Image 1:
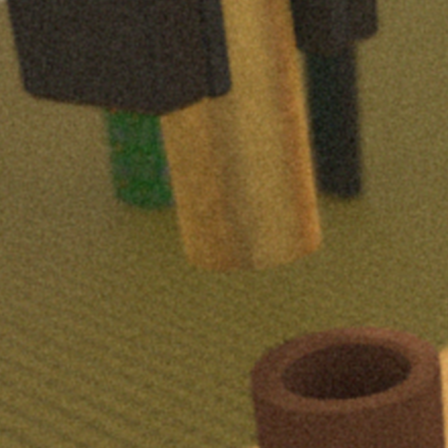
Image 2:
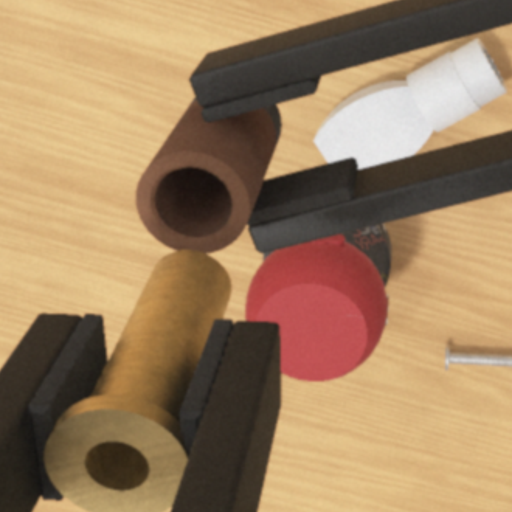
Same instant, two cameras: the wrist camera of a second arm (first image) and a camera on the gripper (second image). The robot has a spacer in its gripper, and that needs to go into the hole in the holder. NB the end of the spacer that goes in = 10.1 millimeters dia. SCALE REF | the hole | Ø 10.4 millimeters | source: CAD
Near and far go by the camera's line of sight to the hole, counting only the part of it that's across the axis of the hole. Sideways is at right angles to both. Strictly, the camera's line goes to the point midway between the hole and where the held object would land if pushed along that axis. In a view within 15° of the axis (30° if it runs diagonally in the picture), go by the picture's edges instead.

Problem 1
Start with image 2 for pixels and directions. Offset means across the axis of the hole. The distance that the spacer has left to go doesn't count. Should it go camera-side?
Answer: Yes.
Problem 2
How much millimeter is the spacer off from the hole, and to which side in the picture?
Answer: 4.3 mm to the right
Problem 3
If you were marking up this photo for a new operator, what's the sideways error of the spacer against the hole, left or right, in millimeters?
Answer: Right, 4.3 mm
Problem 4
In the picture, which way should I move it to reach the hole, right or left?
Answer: left
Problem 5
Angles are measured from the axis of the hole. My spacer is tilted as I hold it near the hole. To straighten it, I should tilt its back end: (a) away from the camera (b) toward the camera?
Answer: b
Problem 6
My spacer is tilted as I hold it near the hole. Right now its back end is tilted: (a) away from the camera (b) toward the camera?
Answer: a
